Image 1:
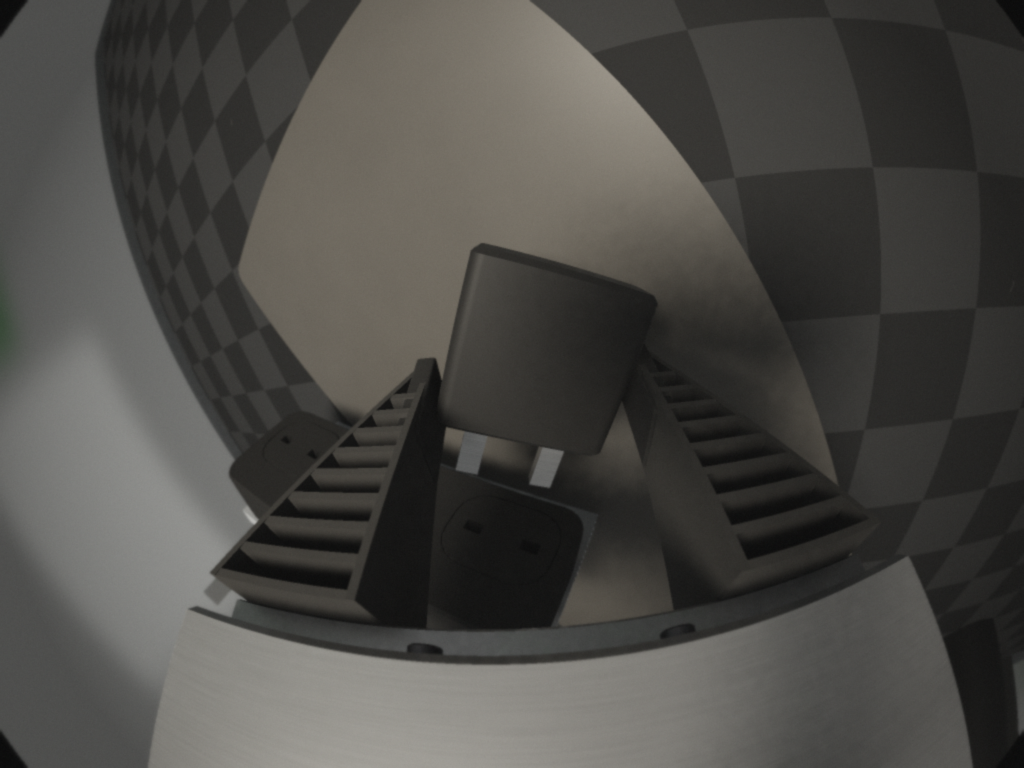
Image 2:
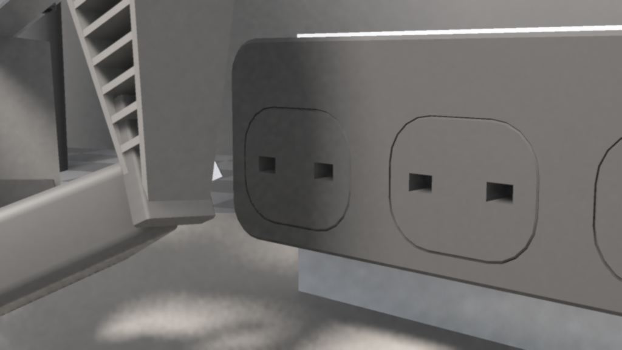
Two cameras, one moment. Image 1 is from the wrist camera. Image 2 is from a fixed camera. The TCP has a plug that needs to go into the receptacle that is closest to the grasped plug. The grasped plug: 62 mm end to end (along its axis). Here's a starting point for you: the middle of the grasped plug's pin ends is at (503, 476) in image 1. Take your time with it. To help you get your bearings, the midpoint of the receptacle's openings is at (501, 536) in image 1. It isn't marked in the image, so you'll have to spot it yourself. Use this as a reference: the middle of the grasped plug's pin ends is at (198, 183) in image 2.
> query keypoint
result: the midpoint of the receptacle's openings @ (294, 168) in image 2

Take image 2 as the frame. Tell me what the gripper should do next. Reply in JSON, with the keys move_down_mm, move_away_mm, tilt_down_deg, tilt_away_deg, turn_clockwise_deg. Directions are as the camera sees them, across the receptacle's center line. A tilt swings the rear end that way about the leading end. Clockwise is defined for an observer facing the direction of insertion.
{"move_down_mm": -0.5, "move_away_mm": -1.2, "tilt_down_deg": -14, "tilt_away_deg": -12, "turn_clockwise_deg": 24}
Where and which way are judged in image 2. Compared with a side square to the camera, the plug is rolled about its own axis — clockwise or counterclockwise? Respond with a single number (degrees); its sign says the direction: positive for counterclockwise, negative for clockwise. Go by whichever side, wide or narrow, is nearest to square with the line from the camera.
5
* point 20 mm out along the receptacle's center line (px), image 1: (499, 503)
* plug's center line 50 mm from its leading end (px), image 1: (552, 314)
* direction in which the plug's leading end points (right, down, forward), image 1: [-0.25, 0.89, 0.38]
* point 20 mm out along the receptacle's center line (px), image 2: (240, 175)
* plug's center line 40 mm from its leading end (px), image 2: (50, 245)
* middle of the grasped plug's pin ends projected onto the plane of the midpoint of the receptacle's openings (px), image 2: (291, 170)
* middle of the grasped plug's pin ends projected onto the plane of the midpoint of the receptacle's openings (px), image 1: (504, 536)
